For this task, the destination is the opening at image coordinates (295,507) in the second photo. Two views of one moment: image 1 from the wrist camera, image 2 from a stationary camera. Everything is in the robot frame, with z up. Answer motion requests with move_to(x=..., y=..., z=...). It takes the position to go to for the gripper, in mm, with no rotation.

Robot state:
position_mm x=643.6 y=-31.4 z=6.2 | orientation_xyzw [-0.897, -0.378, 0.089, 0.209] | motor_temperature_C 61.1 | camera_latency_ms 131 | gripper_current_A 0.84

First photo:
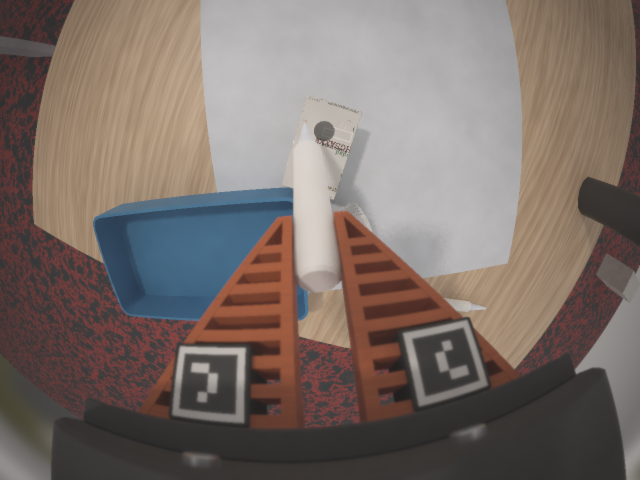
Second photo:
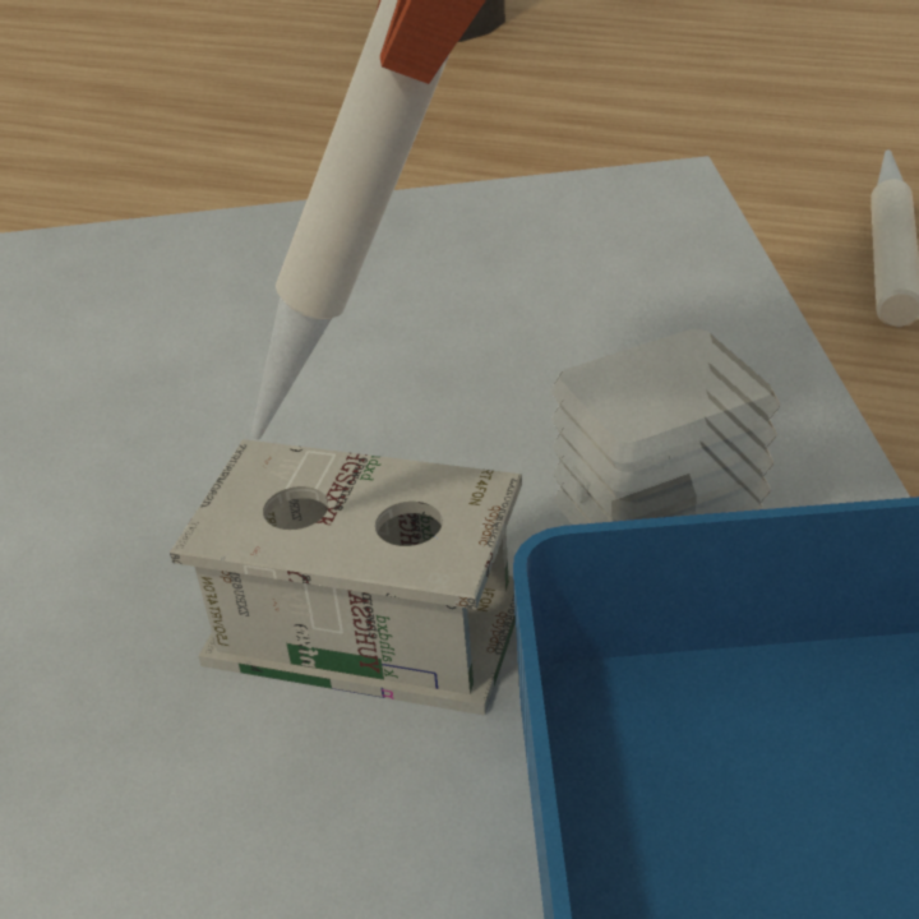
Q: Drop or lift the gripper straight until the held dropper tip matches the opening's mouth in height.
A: move_to(x=643.6, y=-31.4, z=-22.1)
